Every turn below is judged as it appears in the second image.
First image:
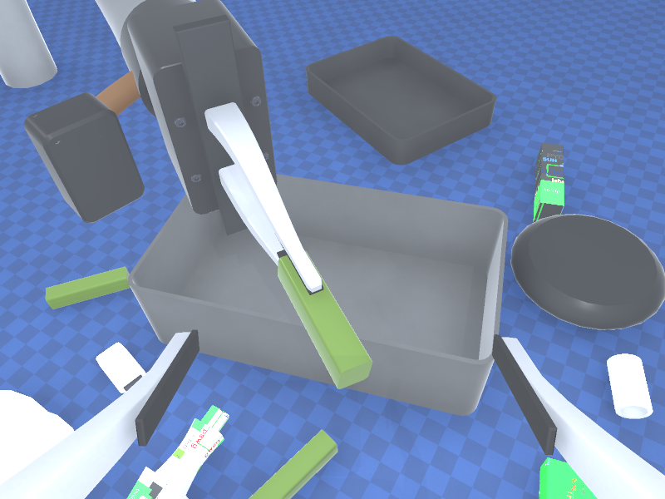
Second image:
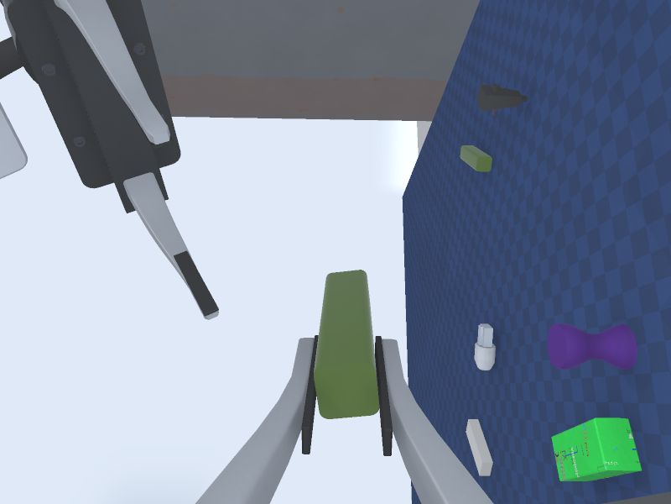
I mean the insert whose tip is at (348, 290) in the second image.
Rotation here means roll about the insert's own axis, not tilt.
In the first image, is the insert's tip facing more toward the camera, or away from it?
Toward

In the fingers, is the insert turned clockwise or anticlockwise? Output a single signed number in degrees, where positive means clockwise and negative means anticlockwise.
-7
